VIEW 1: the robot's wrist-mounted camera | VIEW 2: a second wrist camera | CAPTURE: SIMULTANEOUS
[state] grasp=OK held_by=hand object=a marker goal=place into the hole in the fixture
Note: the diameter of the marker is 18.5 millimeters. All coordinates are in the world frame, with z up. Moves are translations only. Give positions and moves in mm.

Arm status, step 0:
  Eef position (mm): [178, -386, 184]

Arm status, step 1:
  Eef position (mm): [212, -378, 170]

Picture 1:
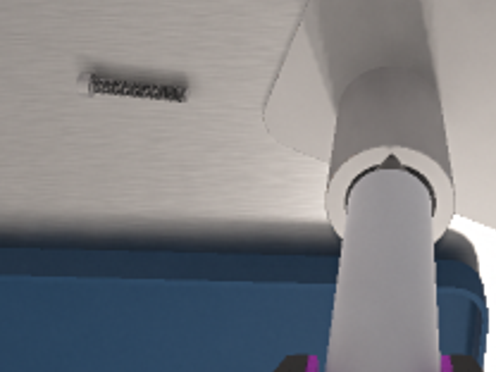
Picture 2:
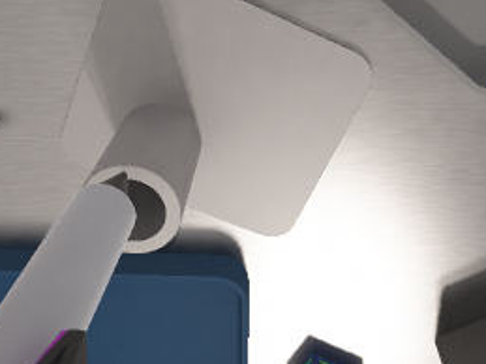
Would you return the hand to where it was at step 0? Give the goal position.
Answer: [178, -386, 184]
